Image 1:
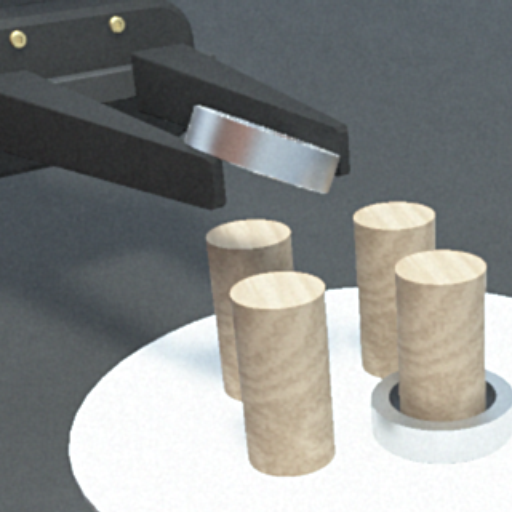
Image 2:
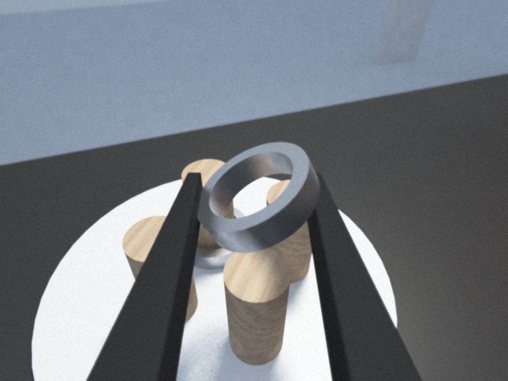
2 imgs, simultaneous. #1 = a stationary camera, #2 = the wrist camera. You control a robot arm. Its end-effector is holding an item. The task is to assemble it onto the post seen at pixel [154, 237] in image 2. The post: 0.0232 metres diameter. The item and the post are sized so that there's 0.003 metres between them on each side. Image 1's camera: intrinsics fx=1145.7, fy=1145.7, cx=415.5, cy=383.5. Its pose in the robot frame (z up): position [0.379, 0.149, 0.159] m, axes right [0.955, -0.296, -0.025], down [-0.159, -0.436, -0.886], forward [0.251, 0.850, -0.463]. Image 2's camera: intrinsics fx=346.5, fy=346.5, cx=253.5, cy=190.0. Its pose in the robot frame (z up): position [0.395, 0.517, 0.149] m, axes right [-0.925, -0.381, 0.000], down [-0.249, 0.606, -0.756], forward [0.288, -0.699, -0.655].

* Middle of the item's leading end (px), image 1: (256, 168)
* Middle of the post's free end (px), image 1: (394, 215)
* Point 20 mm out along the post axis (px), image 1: (391, 146)
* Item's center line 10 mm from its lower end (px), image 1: (268, 131)
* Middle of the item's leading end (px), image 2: (263, 204)
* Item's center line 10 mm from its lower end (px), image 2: (249, 182)
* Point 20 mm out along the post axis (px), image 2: (142, 198)
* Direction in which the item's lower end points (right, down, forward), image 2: [0.44, 0.69, 0.57]
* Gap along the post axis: 21.6 mm
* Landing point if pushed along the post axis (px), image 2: (262, 247)
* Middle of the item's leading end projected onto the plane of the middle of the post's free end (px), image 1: (264, 246)

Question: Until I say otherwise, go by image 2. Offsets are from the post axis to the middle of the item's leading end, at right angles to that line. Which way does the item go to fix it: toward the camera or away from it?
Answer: Away from the camera, 12.9 mm.

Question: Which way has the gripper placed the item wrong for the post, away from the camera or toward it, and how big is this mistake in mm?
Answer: Toward the camera, 12.9 mm.

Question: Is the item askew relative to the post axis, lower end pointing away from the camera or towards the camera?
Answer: Towards

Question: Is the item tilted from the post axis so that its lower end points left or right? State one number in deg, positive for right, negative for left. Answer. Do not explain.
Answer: 25
